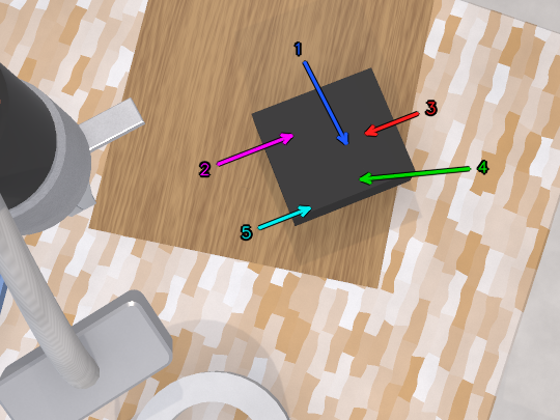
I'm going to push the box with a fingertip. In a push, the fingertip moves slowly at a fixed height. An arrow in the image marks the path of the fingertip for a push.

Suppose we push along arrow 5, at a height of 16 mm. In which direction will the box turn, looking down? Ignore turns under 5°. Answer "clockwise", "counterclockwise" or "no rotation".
counterclockwise
